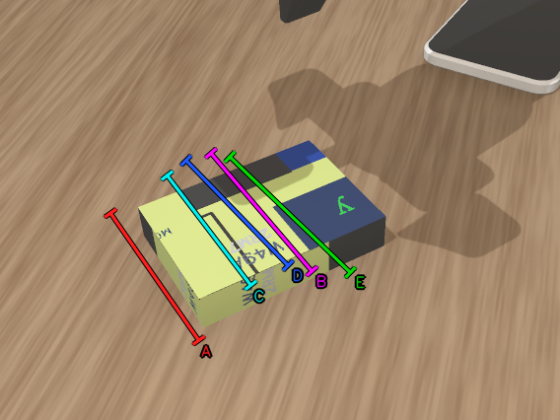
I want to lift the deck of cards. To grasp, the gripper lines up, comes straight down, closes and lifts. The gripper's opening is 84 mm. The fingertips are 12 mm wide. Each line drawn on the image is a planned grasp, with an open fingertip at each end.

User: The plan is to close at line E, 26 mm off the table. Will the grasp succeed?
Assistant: No
